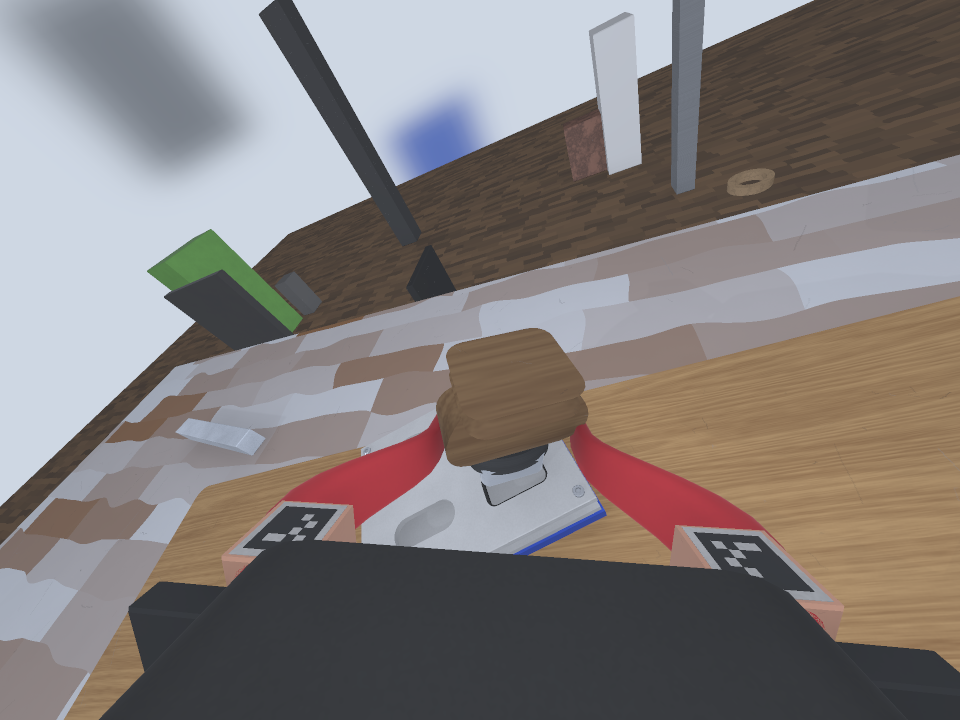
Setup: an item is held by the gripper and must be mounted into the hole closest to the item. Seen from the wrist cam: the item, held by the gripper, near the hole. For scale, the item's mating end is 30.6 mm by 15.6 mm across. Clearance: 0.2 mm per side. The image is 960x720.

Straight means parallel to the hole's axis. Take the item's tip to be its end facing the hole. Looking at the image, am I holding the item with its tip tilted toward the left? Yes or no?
Yes
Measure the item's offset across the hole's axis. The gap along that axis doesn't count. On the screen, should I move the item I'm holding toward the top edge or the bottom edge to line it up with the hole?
bottom
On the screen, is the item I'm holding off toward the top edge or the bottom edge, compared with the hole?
top
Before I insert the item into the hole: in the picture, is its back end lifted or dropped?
Lifted
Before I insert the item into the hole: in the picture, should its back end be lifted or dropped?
Dropped
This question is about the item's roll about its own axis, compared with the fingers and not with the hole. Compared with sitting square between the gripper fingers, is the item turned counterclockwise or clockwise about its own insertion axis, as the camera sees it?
Counterclockwise
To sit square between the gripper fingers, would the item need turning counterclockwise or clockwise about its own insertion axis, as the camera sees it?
Clockwise
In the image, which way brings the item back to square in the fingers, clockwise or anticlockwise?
clockwise
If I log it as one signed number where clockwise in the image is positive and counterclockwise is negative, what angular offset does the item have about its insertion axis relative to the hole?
2°
